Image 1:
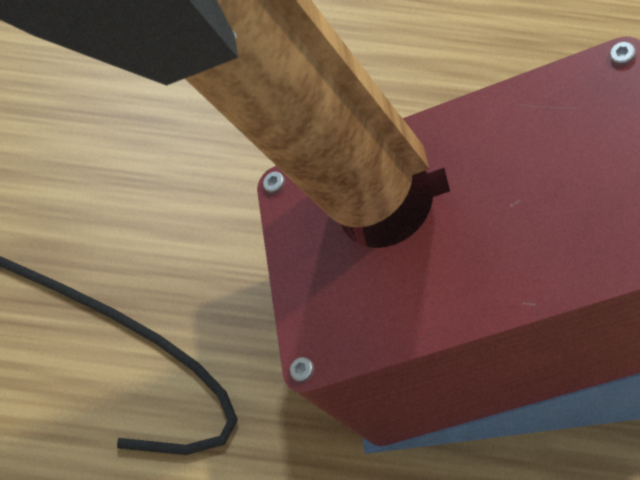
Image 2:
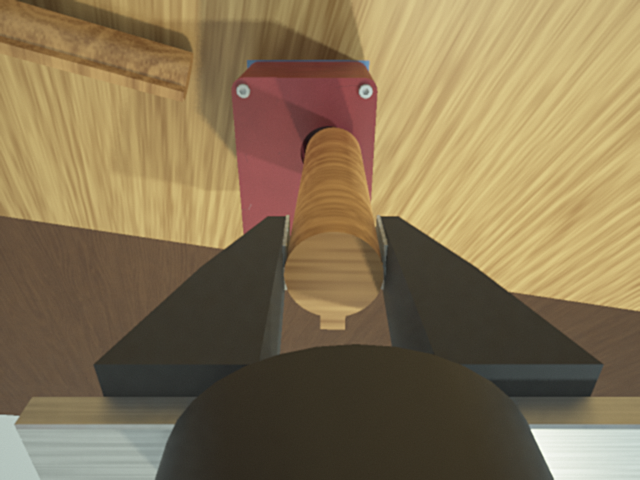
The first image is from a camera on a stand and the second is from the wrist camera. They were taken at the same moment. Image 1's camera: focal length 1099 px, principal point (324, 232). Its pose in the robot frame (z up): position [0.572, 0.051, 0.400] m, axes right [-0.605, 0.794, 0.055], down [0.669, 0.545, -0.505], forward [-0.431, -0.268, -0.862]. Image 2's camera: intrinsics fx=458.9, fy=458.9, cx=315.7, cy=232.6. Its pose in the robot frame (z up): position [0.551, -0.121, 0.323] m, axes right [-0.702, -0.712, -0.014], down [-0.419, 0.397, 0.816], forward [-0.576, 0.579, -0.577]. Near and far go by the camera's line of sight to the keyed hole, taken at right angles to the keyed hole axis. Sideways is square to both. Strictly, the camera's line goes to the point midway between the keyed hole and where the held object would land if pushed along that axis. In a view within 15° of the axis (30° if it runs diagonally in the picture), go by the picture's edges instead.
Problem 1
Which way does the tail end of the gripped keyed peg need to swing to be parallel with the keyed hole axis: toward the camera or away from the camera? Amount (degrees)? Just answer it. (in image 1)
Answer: Away, 0.3°
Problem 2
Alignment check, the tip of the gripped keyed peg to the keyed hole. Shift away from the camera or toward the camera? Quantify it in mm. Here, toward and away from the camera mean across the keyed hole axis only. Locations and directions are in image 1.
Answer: Toward, 3 mm
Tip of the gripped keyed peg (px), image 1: (365, 180)
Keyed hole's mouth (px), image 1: (384, 201)
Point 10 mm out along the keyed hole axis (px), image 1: (370, 183)
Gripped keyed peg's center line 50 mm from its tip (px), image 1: (272, 80)
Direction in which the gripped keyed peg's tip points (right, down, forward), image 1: [0.42, 0.38, 0.82]
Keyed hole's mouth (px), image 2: (327, 153)
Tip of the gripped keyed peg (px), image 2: (333, 154)
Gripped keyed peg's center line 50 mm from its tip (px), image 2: (333, 195)
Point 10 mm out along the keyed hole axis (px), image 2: (327, 159)
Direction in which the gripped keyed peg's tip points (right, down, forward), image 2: [0.03, -0.44, 0.90]
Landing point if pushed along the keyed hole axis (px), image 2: (332, 149)
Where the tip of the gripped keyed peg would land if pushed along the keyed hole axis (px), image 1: (376, 194)
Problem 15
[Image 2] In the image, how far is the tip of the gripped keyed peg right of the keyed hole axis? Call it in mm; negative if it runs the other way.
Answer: 3
